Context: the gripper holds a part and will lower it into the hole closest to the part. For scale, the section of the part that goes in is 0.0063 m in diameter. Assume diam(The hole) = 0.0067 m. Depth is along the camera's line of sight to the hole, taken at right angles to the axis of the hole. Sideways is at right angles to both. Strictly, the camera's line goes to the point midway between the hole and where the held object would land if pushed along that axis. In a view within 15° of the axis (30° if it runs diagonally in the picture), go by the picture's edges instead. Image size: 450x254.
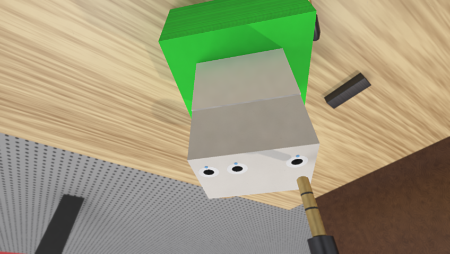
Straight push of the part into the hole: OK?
No. Tilt the part's tail end 5° to the near side, pivoting on its leading end. Then guide it straight in.
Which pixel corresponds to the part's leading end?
(301, 177)
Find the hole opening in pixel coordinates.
(297, 161)
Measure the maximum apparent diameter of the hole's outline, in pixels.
12 px
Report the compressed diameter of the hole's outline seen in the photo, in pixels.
6 px
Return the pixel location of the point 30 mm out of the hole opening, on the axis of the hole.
(312, 214)
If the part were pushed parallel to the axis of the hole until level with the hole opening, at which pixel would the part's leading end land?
(297, 161)
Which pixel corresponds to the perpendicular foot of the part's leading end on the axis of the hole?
(301, 177)
